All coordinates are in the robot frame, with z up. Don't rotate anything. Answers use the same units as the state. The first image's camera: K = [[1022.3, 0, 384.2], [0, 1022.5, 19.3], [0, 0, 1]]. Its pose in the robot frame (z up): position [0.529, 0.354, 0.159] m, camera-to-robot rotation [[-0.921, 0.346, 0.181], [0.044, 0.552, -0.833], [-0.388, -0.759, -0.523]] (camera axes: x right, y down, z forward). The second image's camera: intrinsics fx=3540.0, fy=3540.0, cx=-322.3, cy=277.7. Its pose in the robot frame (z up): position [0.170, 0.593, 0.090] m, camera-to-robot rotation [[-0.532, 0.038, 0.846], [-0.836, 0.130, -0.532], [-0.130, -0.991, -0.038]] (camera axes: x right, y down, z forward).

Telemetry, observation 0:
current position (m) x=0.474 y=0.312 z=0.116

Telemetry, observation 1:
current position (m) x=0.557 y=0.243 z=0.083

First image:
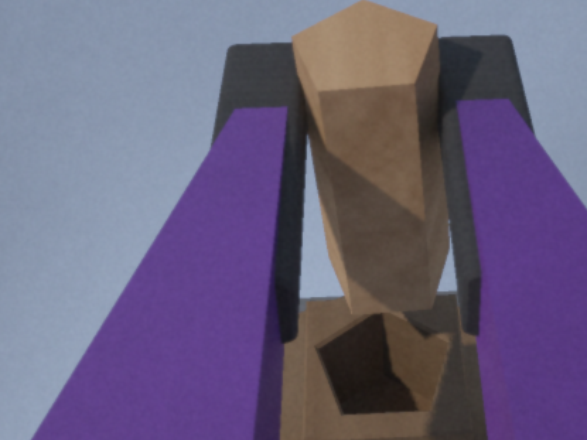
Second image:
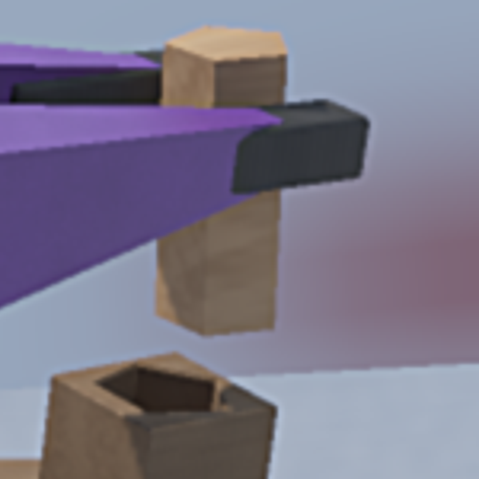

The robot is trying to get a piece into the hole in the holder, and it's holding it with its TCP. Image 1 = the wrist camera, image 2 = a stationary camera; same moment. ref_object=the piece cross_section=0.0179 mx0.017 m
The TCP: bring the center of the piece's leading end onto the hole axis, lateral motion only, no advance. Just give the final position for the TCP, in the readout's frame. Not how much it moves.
x=0.558 y=0.251 z=0.084
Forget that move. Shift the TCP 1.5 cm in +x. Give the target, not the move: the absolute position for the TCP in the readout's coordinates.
x=0.572 y=0.243 z=0.083
